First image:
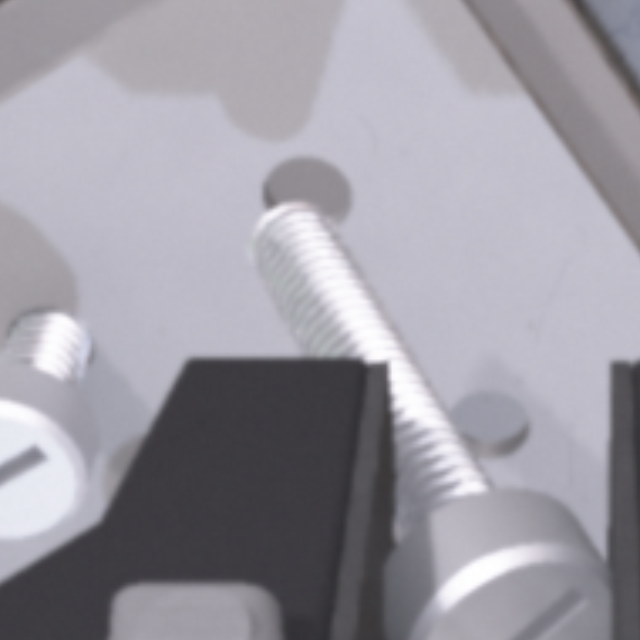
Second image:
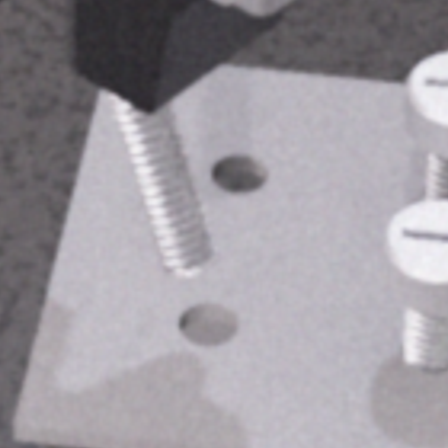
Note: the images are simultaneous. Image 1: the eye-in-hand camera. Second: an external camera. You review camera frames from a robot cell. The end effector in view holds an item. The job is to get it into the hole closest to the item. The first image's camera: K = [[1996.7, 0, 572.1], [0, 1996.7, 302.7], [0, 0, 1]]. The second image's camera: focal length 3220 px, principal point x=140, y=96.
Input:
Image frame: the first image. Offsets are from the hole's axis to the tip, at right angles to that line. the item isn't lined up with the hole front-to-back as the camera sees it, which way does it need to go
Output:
back, away from the camera
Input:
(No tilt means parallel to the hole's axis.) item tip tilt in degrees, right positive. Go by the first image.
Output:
-21
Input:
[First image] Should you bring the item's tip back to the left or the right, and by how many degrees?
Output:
The right, 21°
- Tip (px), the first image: x=291, y=240
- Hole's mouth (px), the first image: x=307, y=196
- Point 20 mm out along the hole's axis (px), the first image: x=272, y=352
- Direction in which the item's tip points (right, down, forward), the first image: [-0.38, -0.50, 0.78]
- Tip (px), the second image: x=191, y=263
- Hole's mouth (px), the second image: x=208, y=324
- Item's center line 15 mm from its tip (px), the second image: x=151, y=136
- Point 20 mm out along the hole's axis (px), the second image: x=210, y=183
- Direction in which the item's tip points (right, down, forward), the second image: [0.27, 0.87, 0.42]
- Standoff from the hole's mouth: 10 mm
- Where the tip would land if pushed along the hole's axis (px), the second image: x=190, y=336
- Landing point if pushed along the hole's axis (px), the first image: x=308, y=164
